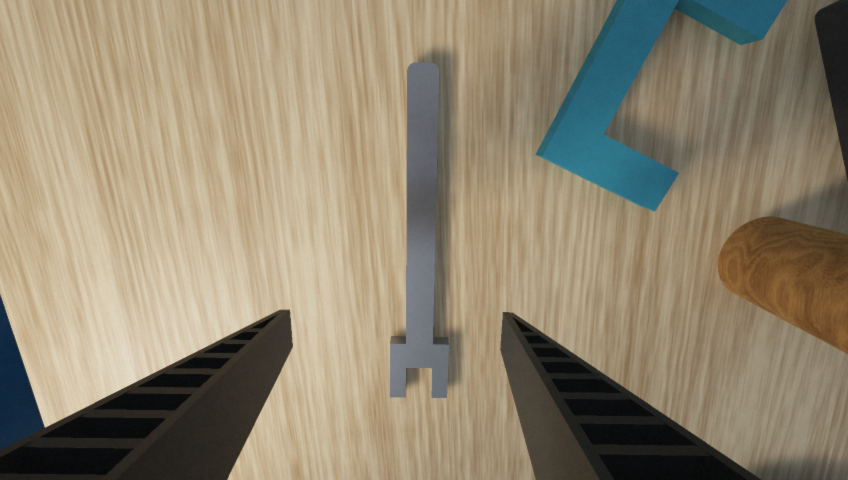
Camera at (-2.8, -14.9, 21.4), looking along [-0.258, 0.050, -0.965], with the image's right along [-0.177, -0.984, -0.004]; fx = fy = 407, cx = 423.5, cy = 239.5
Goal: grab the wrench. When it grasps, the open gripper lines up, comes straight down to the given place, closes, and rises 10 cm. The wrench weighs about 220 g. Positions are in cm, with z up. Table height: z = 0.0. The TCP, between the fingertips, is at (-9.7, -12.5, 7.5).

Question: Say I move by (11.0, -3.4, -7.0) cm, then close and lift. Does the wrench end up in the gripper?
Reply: No

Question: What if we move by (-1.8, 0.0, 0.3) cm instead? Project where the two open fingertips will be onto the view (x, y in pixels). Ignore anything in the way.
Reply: (301, 374) and (508, 377)

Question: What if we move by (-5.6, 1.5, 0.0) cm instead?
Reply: (292, 455) and (483, 457)
